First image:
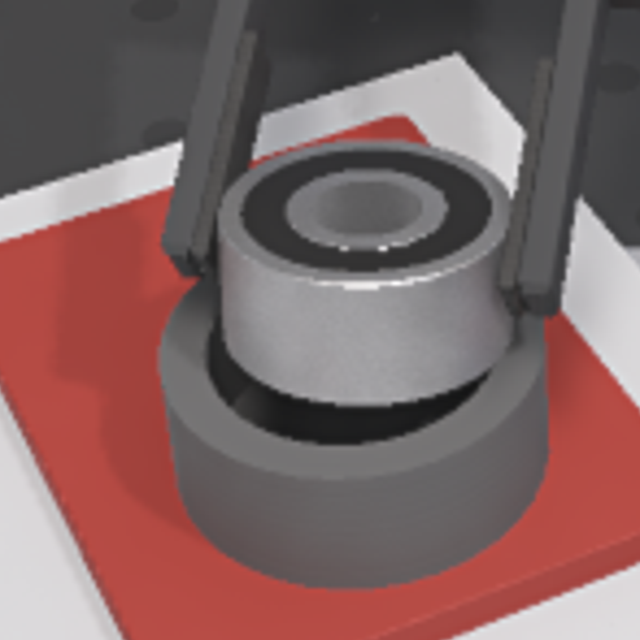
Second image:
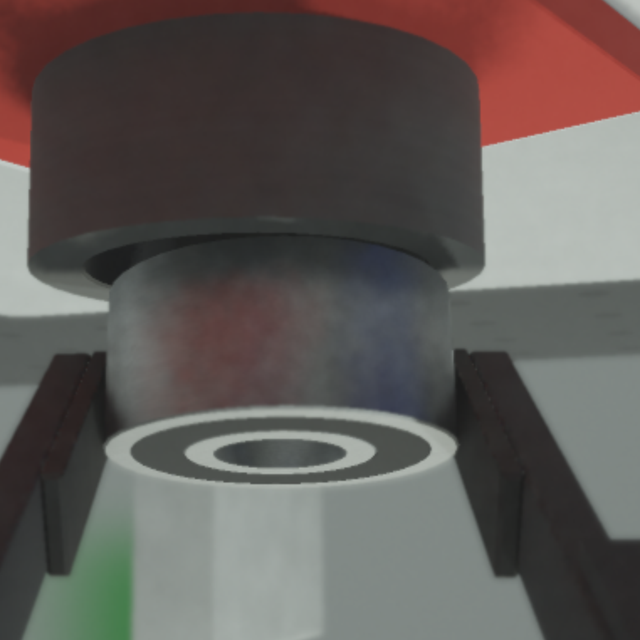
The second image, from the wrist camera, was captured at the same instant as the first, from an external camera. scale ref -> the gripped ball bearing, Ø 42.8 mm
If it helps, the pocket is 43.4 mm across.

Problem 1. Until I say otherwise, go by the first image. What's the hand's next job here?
Swing the gripped ball bearing's tail end 3° left and 9° towards the camera, pivoting on its leading end. Shift the gripped ball bearing 3 mm left and 1 mm away from the camera. Then slide it straight in.
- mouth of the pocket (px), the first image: (351, 340)
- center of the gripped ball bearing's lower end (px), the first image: (368, 323)
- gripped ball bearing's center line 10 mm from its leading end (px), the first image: (367, 265)
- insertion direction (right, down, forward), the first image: [0.05, 0.82, 0.56]
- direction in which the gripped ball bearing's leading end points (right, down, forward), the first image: [0.00, 0.91, 0.42]
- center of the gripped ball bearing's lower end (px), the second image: (277, 303)
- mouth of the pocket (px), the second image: (255, 273)
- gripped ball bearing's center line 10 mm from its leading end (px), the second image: (278, 378)
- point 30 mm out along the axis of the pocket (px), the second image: (255, 511)
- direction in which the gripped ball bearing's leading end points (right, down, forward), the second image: [0.00, -0.95, 0.33]
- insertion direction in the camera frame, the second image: [0.00, -0.99, 0.16]
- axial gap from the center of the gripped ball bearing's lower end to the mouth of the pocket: 4 mm
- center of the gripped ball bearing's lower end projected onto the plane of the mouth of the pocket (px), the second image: (277, 273)
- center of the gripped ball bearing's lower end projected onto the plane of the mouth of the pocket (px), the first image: (370, 342)
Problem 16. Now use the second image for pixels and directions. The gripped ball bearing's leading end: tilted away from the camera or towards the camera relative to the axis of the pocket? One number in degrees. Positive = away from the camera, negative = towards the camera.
10
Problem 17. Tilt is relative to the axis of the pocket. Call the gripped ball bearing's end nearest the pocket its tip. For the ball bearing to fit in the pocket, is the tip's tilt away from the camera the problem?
Yes
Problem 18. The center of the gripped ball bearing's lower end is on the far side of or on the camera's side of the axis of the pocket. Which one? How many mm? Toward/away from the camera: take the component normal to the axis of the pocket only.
0 mm
